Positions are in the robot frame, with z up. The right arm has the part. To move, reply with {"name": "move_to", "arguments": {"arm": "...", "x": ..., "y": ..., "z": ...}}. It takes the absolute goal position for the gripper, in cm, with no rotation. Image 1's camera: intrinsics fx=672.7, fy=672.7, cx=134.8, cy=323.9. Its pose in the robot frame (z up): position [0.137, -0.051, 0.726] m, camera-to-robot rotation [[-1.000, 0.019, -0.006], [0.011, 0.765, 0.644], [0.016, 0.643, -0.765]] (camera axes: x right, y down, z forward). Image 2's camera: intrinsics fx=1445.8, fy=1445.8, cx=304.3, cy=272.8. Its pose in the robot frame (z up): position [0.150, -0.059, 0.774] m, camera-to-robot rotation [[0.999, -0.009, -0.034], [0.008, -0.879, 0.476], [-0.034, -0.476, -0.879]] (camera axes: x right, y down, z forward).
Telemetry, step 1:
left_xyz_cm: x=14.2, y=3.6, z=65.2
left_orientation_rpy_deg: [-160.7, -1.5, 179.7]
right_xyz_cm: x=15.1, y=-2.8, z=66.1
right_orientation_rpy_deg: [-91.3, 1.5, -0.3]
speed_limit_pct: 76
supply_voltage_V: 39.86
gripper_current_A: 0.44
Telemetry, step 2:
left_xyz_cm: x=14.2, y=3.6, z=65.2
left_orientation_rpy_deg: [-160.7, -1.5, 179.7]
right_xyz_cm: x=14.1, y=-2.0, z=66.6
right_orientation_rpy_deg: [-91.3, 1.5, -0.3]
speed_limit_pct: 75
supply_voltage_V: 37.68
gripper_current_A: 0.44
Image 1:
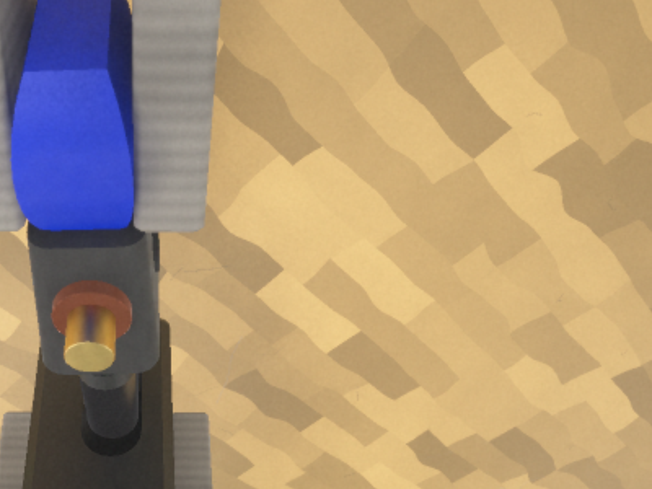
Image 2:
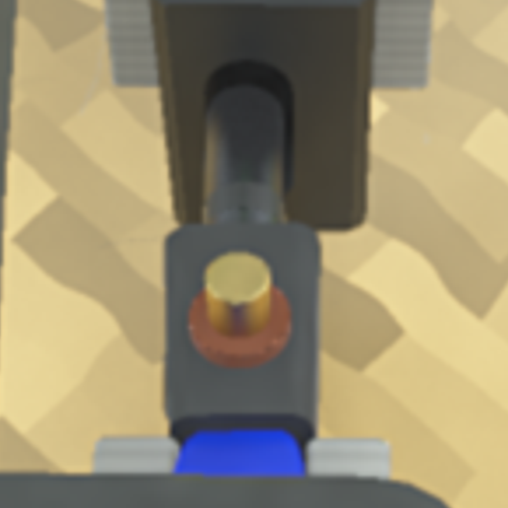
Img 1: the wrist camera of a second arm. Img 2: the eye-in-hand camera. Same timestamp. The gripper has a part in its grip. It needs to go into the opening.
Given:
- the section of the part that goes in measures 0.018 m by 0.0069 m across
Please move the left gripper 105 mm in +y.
{"name": "move_to", "arguments": {"arm": "left", "x": 14.2, "y": 14.1, "z": 65.2}}
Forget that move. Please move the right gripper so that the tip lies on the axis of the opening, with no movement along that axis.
{"name": "move_to", "arguments": {"arm": "right", "x": 14.1, "y": -2.0, "z": 66.7}}
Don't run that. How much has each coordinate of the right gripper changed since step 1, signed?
x=-1.0, y=0.8, z=0.5
